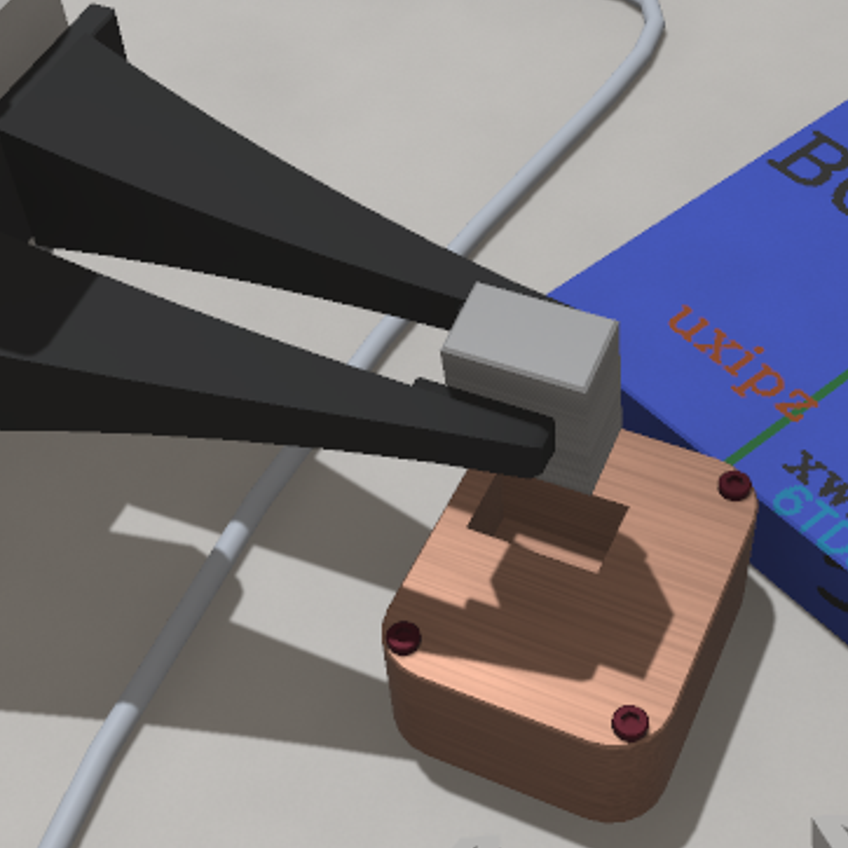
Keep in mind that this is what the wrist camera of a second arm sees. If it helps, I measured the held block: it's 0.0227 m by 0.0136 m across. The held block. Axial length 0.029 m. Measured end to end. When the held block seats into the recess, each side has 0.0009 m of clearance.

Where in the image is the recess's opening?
x=547, y=517
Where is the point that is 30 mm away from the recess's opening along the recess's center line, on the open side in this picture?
x=547, y=405
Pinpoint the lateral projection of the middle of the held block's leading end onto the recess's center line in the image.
x=547, y=421
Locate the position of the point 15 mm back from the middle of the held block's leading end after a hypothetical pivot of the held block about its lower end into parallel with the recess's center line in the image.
x=539, y=380
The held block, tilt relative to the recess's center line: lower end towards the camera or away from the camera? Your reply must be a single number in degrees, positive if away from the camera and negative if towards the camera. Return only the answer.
6.1
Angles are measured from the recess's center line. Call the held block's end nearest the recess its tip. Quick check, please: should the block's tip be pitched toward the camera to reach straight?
Yes
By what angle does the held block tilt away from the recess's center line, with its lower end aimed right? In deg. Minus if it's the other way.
2.7
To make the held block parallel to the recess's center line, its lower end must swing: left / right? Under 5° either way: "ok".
ok
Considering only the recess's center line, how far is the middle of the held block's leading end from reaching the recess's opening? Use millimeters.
26.0 mm
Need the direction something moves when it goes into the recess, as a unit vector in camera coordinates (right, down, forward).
[0.06, 0.64, 0.76]
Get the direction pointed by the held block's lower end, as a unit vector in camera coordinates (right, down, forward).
[0.11, 0.56, 0.82]
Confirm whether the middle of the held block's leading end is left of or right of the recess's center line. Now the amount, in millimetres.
1.2 mm left
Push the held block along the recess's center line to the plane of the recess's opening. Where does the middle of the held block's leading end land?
x=541, y=537
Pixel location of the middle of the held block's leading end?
x=540, y=442
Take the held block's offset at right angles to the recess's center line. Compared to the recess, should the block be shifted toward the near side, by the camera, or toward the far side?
Toward the far side, 4.4 mm.
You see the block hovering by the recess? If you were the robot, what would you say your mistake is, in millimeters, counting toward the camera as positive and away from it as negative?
+4.4 mm
